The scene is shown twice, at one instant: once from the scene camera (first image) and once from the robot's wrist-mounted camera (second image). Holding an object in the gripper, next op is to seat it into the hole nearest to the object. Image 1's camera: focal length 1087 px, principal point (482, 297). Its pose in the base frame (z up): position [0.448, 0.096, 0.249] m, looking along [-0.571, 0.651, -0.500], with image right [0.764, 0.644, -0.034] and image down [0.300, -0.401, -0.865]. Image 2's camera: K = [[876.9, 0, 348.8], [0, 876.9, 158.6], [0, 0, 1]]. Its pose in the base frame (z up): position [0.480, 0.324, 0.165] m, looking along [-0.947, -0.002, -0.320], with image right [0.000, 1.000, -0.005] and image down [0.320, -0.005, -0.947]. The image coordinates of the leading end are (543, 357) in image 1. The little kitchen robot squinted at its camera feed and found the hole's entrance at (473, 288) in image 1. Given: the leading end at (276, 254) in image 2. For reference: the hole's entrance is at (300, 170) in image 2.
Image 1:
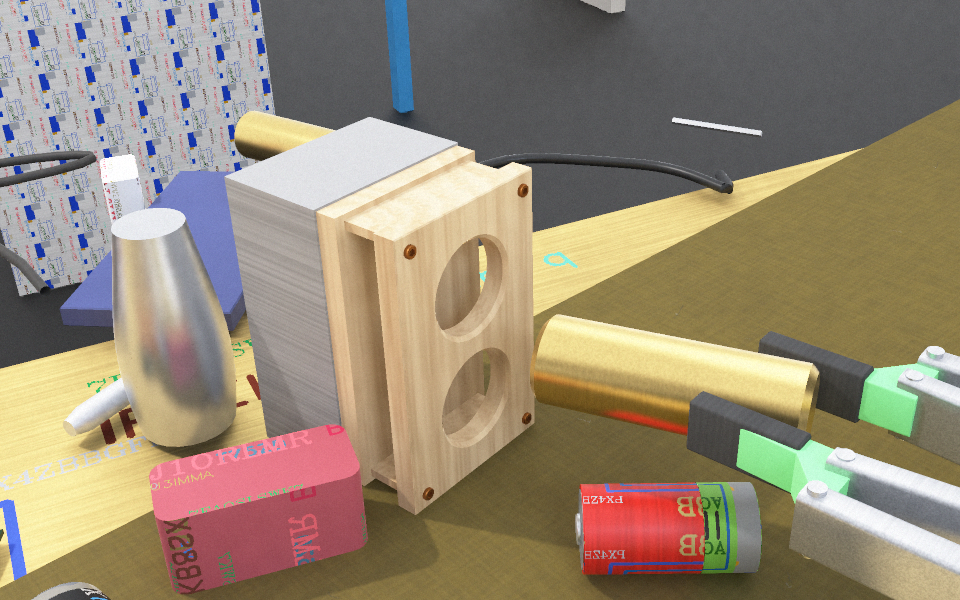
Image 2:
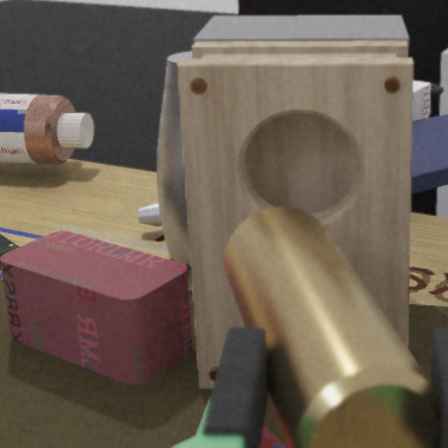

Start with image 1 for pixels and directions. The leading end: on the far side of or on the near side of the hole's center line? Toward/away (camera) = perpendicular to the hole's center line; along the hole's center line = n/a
far side
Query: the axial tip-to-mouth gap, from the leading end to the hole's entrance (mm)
30.3
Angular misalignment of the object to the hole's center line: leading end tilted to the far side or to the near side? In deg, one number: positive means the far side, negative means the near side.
-13
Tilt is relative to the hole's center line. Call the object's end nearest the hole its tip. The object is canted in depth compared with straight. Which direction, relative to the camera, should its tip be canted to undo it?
Away from the camera
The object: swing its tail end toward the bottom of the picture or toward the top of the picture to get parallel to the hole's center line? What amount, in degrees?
10° down
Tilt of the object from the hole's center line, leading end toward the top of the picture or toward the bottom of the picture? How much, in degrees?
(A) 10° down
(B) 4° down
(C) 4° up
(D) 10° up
A
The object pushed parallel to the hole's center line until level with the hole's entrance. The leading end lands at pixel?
(465, 324)
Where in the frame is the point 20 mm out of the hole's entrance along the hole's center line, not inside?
(524, 308)
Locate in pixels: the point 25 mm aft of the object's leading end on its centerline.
(626, 374)
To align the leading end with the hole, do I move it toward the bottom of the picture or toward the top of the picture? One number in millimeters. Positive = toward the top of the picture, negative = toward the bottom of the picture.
+11.0
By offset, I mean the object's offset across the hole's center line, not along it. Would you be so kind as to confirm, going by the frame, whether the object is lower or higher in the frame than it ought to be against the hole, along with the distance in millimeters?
Lower, 11.0 mm
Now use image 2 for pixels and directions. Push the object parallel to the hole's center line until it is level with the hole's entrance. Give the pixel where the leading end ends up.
(285, 207)
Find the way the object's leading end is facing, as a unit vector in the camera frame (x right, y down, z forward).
[-0.28, -0.31, 0.91]
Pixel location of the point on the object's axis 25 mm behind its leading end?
(301, 301)
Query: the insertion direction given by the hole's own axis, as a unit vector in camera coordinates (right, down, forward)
[0.00, -0.32, 0.95]
